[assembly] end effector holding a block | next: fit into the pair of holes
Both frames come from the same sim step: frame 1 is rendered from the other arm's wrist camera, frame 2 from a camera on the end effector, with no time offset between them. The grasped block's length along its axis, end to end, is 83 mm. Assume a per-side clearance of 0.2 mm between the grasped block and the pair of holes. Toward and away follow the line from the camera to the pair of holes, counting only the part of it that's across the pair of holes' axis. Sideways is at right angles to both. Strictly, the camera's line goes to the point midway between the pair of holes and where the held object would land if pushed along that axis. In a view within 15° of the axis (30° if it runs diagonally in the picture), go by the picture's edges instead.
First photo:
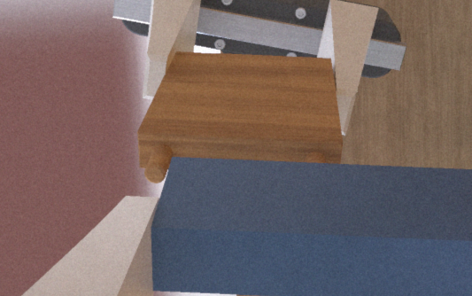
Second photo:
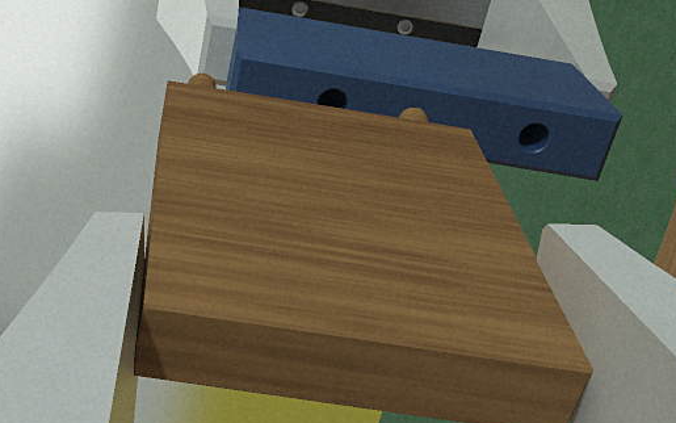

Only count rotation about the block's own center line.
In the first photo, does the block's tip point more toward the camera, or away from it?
Toward

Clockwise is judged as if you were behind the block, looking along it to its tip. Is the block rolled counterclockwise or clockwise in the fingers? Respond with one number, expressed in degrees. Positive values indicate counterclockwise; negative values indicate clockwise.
-8
